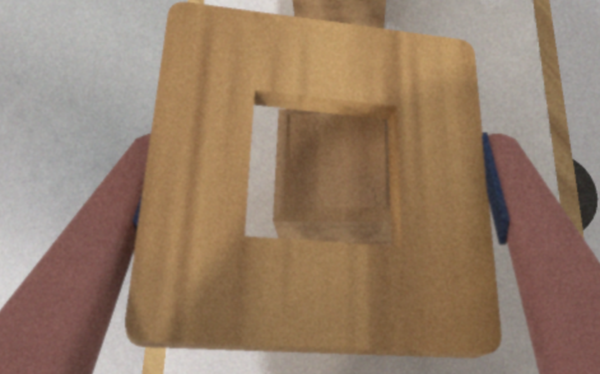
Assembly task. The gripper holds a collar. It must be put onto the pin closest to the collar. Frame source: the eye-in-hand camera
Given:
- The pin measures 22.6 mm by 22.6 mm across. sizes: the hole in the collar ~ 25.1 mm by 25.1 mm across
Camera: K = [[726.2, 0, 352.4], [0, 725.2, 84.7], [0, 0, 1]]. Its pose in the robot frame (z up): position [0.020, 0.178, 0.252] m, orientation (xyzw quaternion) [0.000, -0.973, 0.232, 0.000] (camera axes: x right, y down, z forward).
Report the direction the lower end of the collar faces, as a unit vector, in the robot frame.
[0.25, 0.02, -0.97]
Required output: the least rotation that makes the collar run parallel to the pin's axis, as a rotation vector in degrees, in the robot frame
[-1, 14, 0]
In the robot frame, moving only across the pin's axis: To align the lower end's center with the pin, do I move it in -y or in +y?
-y
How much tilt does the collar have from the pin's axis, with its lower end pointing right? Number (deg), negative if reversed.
-14
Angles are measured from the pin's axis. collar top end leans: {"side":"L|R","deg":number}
{"side":"R","deg":14}
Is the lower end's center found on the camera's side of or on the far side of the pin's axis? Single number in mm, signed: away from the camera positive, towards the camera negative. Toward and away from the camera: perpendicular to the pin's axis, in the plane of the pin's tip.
-7
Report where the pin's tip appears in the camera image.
(335,158)
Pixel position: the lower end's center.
(319,178)
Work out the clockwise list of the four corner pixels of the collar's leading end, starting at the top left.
(168,17), (462,55), (488,359), (122,346)
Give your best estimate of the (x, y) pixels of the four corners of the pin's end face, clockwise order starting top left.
(287,113), (384,113), (386,207), (283,207)
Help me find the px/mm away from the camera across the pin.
5.0
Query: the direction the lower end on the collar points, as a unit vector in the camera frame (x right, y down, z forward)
[-0.25, 0.46, 0.85]
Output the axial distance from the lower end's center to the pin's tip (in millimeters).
9 mm
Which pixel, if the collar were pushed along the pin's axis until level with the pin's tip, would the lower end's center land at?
(321,195)
